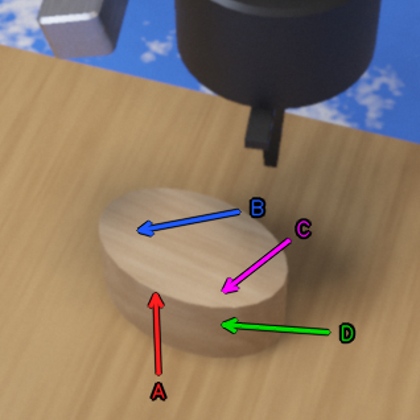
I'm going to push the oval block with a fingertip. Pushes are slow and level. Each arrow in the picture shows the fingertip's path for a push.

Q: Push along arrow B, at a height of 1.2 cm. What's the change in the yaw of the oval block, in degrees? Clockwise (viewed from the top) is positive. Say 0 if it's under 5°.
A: -11
